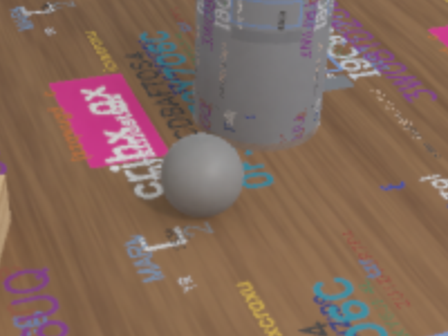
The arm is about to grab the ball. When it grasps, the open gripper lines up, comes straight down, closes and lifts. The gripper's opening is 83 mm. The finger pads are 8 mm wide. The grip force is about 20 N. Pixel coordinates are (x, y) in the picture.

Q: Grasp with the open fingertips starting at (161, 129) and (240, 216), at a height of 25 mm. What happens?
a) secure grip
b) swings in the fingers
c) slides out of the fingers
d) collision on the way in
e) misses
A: a
